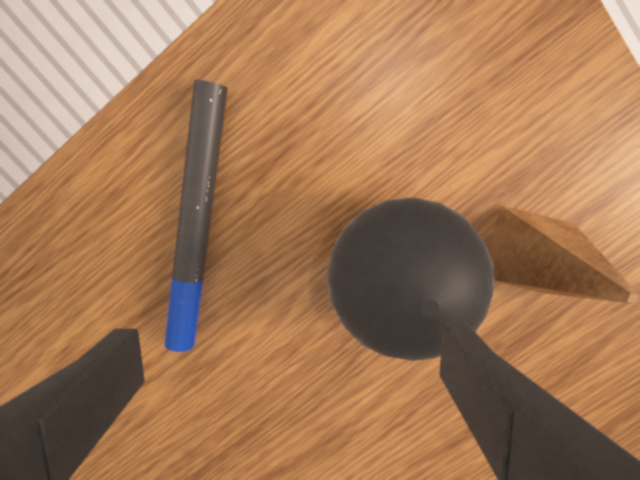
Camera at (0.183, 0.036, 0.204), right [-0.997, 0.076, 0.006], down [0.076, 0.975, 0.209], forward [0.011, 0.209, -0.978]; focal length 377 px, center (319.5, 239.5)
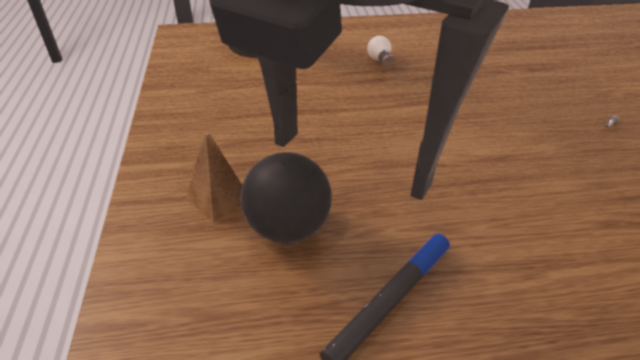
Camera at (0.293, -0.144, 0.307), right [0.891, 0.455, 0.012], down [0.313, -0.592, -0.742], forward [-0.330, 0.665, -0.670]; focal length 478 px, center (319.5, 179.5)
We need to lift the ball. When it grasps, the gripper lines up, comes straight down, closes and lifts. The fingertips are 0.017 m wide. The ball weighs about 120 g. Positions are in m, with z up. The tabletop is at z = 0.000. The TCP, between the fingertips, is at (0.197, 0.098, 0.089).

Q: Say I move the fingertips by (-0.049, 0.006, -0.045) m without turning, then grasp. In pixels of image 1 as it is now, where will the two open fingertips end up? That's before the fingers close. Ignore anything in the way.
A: (298, 309) and (517, 304)

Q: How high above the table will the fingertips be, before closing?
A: 0.044 m

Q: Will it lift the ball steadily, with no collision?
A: Yes.

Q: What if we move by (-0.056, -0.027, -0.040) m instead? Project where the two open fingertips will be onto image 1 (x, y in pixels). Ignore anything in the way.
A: (307, 239) and (542, 234)

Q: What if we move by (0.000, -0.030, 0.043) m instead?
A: (19, 329) and (506, 320)

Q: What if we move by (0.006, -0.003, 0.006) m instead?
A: (112, 357) and (425, 351)
